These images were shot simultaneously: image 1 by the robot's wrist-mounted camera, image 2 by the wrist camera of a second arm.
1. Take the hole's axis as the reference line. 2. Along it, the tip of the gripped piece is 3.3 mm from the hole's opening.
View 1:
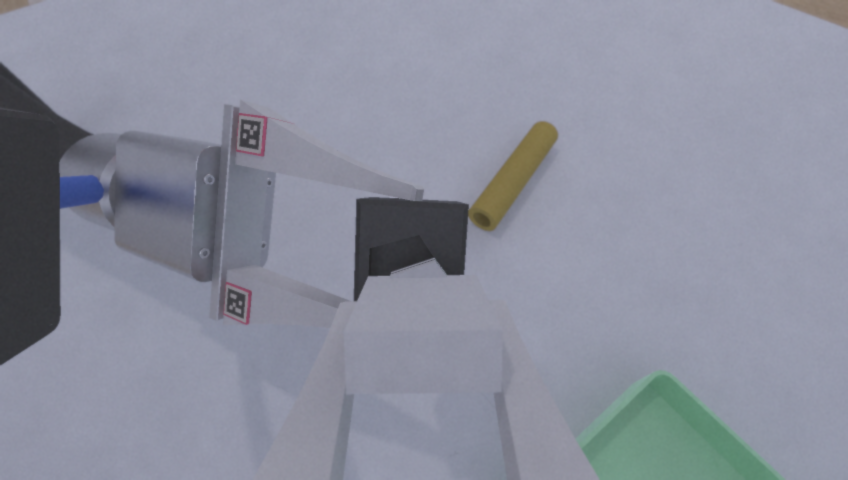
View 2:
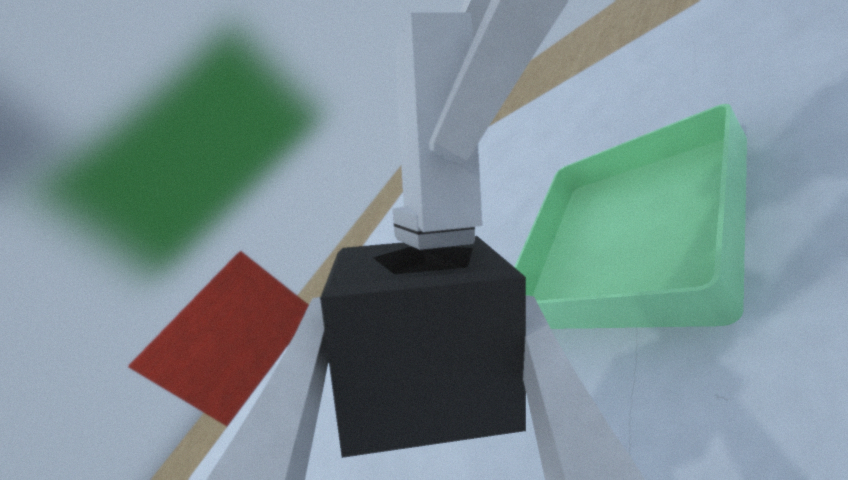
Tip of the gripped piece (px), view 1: (422, 292)
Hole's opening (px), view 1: (403, 275)
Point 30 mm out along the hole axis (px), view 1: (398, 299)
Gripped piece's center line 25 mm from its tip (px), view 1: (423, 315)
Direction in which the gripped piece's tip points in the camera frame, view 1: [-0.01, -0.13, 0.99]
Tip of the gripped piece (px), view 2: (438, 238)
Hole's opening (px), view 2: (425, 257)
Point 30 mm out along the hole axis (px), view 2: (418, 145)
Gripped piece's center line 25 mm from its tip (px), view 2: (433, 151)
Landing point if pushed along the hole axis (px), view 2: (439, 249)
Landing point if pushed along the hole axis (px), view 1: (422, 290)

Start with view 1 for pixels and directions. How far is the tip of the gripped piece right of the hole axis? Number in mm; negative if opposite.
6.7

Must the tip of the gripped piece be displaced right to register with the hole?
No

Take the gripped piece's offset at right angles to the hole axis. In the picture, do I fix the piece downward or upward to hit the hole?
Fix it upward in the picture.

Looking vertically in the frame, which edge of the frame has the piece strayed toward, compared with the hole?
The bottom edge

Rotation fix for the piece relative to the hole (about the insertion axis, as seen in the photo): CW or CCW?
CW

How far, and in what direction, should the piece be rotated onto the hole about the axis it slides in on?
4 degrees clockwise

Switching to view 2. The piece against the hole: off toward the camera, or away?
away

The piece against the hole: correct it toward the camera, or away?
toward the camera
